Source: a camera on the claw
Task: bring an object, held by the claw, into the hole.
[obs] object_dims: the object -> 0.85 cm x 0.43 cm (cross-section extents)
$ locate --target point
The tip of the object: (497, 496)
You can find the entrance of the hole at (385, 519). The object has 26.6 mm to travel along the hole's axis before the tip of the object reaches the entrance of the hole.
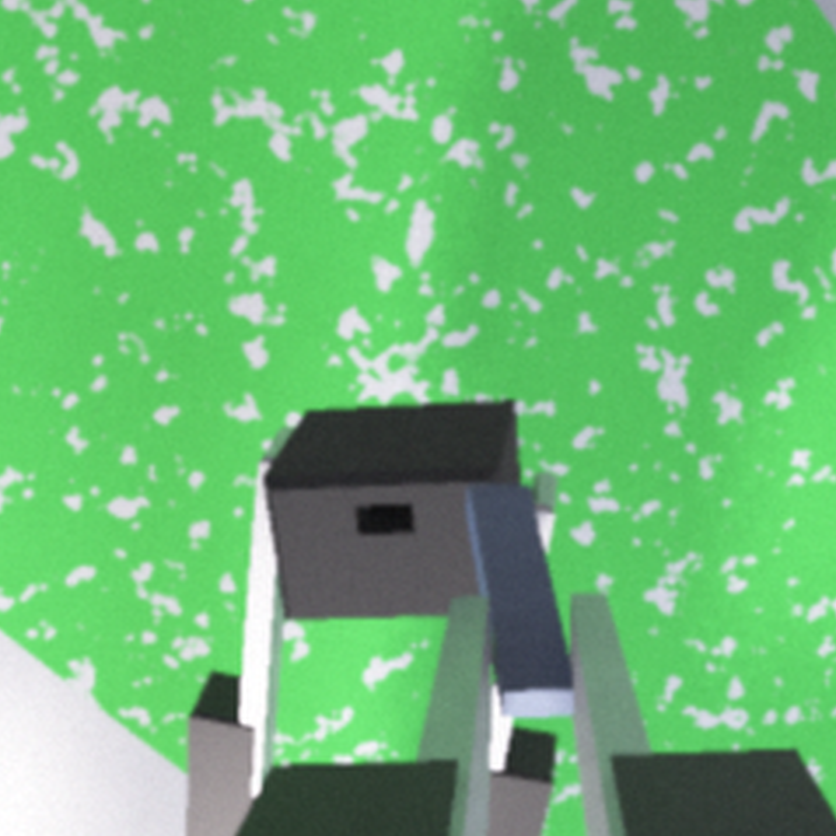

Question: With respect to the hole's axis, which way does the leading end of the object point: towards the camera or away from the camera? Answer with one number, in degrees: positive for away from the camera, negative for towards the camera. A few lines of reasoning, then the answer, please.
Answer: Leading end at (497, 496)
30 mm back along its center line: (528, 650)
If it were straight, that would be at (476, 594)
The difference has a component of 44.0 px away from the camera
At about 7.41 px/mm, that's 44.0 / 7.41 = 5.9 mm
Its tail end leans asin(5.9 / 30) = 11° that way, so its leading end points towards the camera
Answer: -11
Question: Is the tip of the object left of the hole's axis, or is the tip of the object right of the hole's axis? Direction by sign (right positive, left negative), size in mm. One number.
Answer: 15.0
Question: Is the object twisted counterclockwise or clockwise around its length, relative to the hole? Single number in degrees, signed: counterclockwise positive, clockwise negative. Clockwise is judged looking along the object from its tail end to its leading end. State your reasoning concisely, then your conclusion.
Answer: Across its leading end, its midline runs from (467, 496) to (528, 496)
Matched to the hole, that would run from (467, 500) to (528, 492)
So it's rolled about 9° clockwise
Answer: -9
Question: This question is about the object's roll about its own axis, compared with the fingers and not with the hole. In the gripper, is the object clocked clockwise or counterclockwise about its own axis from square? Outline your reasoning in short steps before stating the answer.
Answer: Across its leading end, its midline runs from (467, 496) to (528, 496)
Square in the fingers, that would run from (466, 499) to (528, 492)
So it's rolled about 8° clockwise
Answer: Clockwise
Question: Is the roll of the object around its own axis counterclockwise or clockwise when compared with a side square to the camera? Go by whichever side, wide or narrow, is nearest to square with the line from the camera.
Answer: Clockwise
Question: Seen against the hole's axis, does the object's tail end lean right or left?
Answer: Right
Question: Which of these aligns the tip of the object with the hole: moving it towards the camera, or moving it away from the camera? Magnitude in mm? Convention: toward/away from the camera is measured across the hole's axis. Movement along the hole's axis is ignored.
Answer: 21.3 mm away
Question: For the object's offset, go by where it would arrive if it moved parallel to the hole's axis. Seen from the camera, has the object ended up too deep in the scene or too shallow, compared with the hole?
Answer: Too shallow
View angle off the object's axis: 39 deg
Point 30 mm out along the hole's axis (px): (351, 603)
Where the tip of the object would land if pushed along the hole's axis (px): (511, 431)
